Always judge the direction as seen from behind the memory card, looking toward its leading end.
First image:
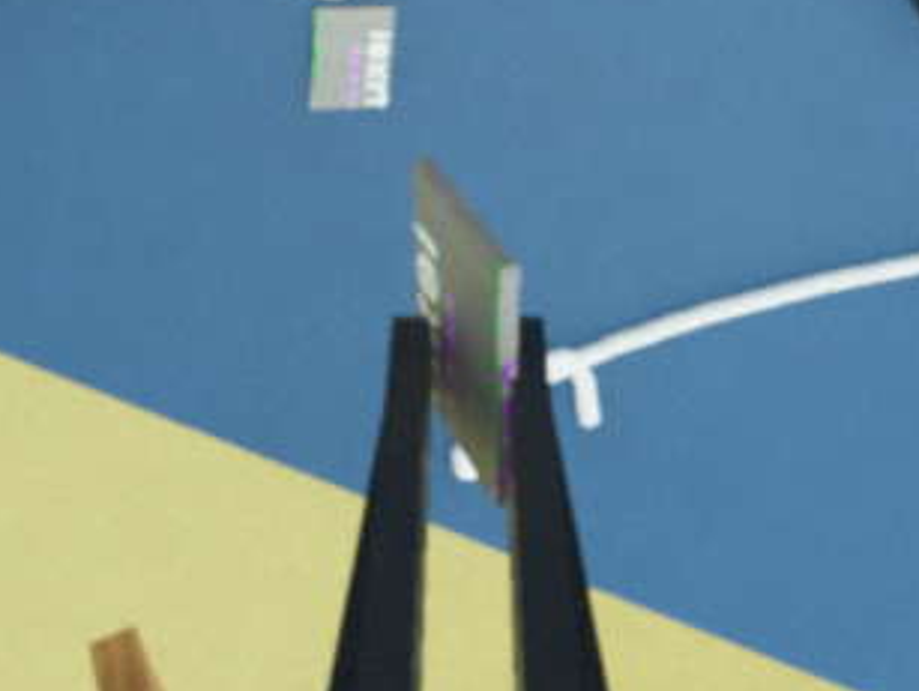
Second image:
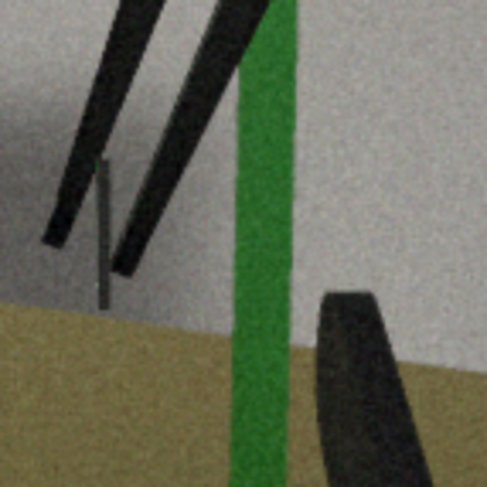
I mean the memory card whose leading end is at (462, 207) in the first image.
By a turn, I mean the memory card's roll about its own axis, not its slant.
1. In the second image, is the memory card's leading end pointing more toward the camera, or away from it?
Toward

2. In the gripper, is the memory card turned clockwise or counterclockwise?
Clockwise

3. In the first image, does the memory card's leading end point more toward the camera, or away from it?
Toward
